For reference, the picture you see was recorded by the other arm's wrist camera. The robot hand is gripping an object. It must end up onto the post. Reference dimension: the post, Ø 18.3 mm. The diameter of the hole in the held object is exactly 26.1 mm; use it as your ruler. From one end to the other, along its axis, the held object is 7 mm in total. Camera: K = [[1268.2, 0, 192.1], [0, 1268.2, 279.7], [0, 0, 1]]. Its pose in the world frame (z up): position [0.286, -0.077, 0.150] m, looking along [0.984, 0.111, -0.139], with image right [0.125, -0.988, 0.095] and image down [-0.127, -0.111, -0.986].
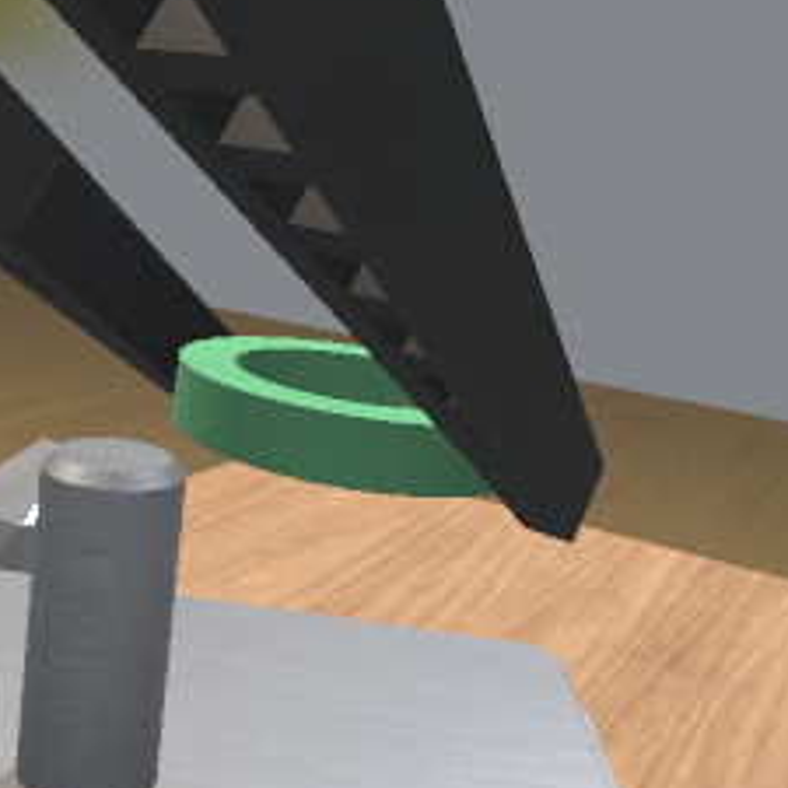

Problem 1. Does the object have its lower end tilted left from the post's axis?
yes
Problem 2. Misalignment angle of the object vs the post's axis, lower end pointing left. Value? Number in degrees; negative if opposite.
2
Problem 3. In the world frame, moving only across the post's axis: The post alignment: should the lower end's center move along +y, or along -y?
+y
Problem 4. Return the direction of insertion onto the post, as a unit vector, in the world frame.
[0.00, 0.00, -1.00]
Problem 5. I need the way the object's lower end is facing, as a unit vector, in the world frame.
[-0.01, 0.03, -1.00]
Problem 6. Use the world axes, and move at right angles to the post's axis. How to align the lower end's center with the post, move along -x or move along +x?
+x
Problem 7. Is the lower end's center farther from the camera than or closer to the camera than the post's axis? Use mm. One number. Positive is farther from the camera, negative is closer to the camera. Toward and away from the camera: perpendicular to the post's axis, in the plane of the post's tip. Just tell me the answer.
-20.6
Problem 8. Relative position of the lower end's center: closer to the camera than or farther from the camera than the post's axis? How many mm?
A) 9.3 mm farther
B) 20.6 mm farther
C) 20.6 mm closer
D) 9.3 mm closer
C
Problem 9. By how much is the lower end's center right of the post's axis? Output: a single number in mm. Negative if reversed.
26.3
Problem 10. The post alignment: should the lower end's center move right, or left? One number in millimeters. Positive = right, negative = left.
-26.3
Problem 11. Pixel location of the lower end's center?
(347, 439)
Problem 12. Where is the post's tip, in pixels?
(115, 454)
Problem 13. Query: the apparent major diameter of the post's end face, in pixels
117 px
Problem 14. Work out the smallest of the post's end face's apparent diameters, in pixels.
33 px
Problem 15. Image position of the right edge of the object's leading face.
(524, 464)
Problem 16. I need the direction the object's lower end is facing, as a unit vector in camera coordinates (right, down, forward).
[-0.13, 0.98, 0.14]
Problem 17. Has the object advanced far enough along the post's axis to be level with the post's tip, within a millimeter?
no
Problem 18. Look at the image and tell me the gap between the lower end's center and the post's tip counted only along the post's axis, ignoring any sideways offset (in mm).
10.2 mm
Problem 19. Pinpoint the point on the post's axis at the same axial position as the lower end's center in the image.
(122, 373)
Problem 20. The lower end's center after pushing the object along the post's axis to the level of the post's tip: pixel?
(336, 532)
